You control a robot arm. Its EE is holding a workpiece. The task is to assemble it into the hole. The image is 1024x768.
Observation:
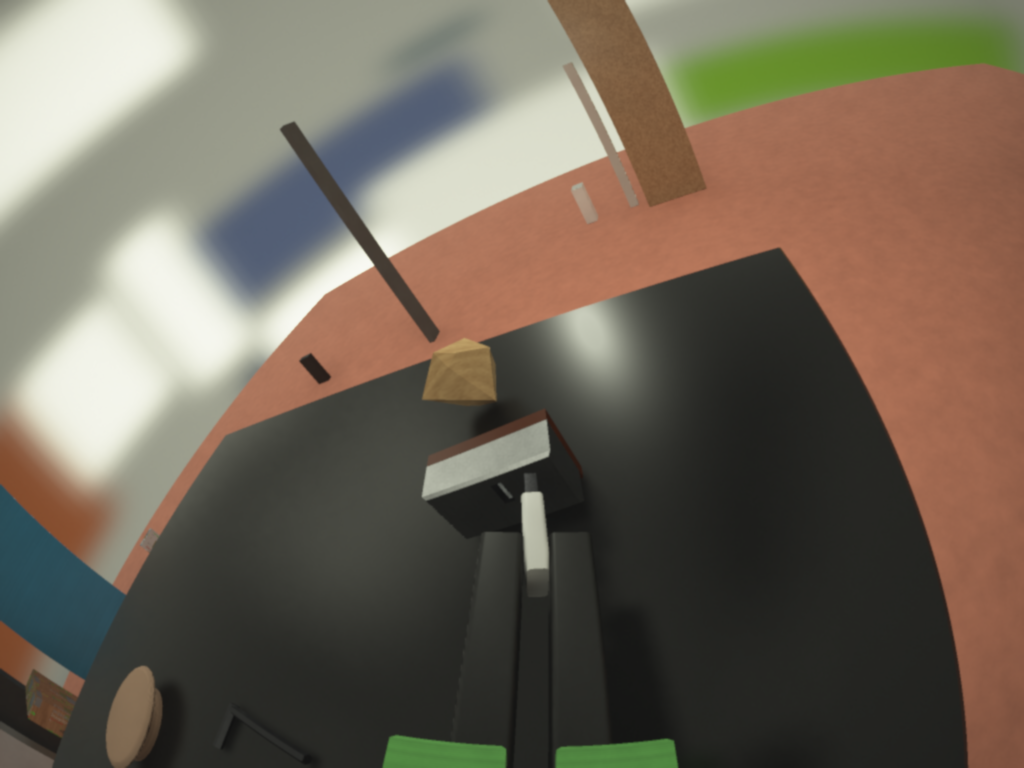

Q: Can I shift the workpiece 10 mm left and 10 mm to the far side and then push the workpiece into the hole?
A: No. Swing the workpiece's back end 8° to the far side, pivoting on its tip. Turn it 26° counterclockwise, as seen from its back end. Then make that move, and slide it straight in.
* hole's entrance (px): [503, 493]
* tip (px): [530, 485]
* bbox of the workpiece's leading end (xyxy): [523, 472, 536, 497]
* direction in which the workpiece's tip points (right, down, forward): [-0.01, -0.47, 0.88]
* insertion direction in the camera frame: [-0.01, -0.59, 0.81]
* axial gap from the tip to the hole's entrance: 5 mm
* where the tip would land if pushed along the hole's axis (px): [529, 474]
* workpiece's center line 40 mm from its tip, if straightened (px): [535, 582]
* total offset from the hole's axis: 15 mm
